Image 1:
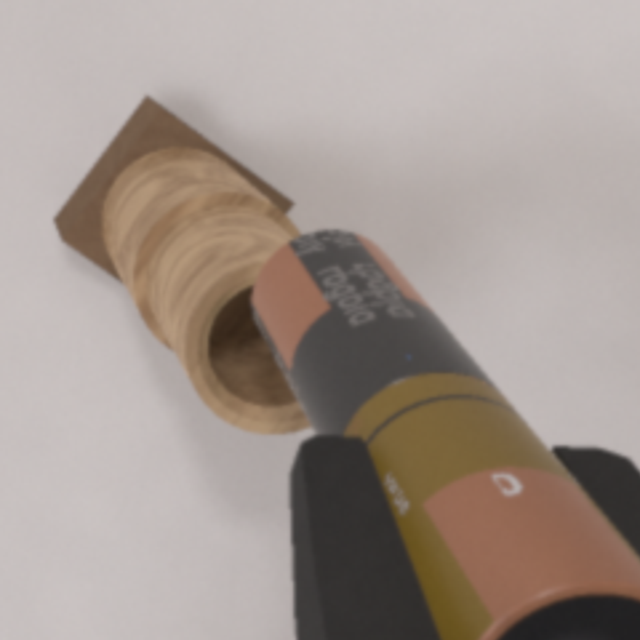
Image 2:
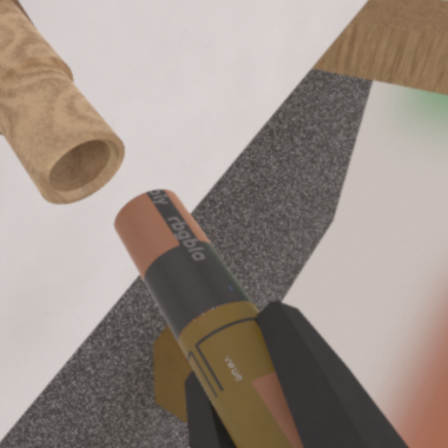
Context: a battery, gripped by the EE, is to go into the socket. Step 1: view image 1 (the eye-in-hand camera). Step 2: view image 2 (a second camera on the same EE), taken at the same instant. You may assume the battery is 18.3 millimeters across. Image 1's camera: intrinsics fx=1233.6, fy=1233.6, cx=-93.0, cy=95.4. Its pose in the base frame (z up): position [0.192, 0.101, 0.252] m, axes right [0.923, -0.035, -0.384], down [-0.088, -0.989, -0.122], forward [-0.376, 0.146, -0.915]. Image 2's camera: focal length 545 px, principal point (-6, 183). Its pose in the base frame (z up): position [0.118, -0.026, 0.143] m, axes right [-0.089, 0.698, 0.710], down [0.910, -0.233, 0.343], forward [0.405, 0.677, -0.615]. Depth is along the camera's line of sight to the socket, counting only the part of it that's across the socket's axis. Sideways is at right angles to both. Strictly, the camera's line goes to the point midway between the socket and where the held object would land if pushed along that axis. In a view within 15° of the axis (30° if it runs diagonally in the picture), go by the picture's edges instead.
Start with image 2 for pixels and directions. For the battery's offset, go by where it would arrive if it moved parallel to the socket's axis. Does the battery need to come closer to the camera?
Yes.
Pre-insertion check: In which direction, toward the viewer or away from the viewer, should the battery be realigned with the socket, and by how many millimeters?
Toward the viewer, 11.2 mm
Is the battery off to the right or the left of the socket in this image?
The right
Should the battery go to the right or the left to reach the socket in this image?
The left
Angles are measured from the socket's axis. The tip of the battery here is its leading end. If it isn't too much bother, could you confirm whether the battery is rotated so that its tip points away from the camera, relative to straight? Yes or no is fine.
Yes
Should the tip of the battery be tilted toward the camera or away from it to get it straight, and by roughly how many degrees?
Toward the camera, 7.2°
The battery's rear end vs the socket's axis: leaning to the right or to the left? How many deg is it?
left, 5.0 degrees
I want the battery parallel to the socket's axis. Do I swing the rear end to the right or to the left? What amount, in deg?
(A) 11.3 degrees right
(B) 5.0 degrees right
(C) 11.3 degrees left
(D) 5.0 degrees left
B
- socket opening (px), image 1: (277, 348)
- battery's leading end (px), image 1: (324, 294)
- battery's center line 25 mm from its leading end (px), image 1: (395, 401)
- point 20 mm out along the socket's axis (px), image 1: (322, 406)
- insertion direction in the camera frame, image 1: [0.02, -0.16, 0.99]
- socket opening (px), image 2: (82, 170)
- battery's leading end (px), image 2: (145, 213)
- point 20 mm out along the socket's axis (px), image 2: (123, 226)
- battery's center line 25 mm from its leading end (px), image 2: (194, 290)
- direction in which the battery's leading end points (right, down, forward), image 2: [-0.26, -0.68, 0.68]
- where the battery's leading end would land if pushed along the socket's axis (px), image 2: (115, 174)
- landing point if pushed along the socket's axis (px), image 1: (289, 260)
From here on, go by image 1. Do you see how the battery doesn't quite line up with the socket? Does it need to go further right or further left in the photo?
It needs to go further left.
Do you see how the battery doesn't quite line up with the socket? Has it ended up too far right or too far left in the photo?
It's ended up too far right.
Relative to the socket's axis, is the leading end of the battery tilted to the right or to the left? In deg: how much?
0.0 degrees
